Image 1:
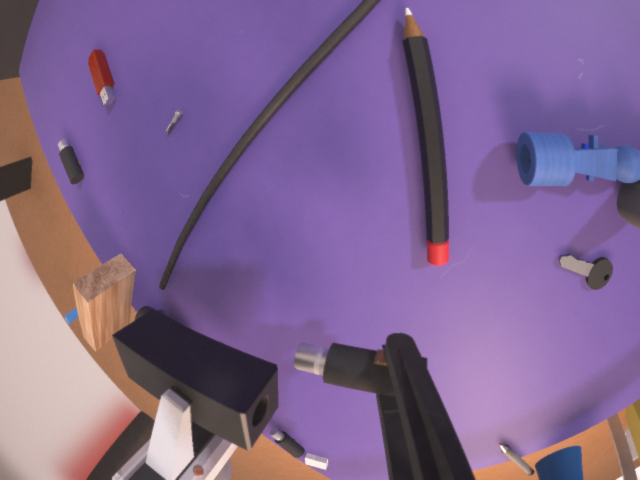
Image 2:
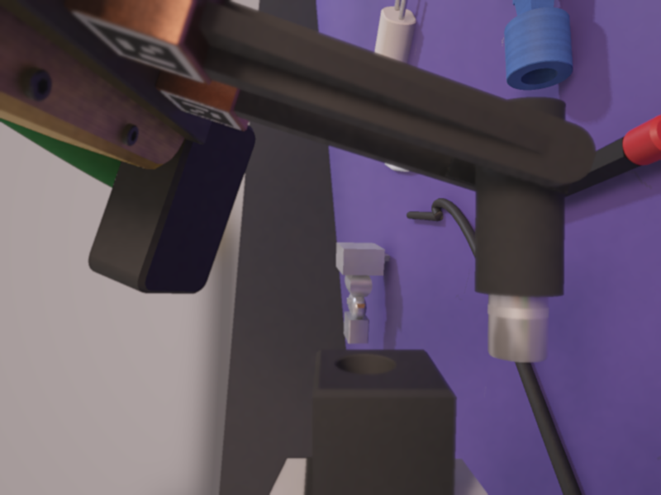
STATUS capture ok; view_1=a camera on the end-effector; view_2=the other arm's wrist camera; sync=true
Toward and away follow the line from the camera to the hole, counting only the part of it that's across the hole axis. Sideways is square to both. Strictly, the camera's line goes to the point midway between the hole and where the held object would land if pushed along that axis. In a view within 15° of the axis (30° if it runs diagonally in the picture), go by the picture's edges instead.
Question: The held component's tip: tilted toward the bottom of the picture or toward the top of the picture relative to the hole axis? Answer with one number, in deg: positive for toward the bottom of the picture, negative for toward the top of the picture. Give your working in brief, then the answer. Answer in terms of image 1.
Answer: Tip at [299, 355]
30 mm back along its center line: [377, 372]
If it were straight, that would be at [376, 376]
The difference has a component of 4.3 px toward the top of the picture
At about 2.7 px/mm, that's 4.3 / 2.7 = 1.6 mm
Its back end leans asin(1.6 / 30) = 3° that way, so its tip points toward the bottom of the picture
Answer: 3
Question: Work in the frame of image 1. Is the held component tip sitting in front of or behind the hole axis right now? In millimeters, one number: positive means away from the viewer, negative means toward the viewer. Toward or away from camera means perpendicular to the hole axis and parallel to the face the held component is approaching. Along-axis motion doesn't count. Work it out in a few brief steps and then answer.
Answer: Image 1: tip at [299, 355], hole at [260, 411]
Image 2: tip at [517, 355], hole at [365, 363]
Let g be the gap along the axis, d the offset away from image 1's camera, and s the offset downward in image 1
s ≈ -23.4 mm
In image 1 it looks 5.1 mm out along the axis: 0.95 g + 0.3 d + 0.04 s = 5.1
In image 2 it looks 28.6 mm across the axis (right is positive): 0.68 d - 0.73 s = 28.6
Solving: g = 1.0 mm, d = 16.9 mm
Answer: 16.9
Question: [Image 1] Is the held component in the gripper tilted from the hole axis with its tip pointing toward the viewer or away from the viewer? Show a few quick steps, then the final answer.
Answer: If it were straight, the held component would be seen about 75° from end-on
It's seen about 72° from end-on
Its back end leans 75 - 72 = 3° toward the viewer, so its tip points away from the viewer
Answer: Away
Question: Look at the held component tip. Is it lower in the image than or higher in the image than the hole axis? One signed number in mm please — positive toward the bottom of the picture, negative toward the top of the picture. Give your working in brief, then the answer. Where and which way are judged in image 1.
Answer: Tip at [299, 355], hole at [260, 411]
Gap along the axis ≈ 1.0 mm
Pushed straight in, it lands at [296, 354]
Its miss has a component of 65.1 px toward the top of the picture
Scale that way ≈ 2.78 px/mm
Offset = 65.1 / 2.78 = 23.4 mm
Answer: -23.4
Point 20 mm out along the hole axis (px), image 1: [321, 433]
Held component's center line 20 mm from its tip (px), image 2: [518, 249]
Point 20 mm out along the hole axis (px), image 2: [365, 256]
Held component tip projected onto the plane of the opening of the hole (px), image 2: [517, 360]
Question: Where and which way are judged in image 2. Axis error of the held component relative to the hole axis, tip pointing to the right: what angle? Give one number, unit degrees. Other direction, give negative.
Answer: 1
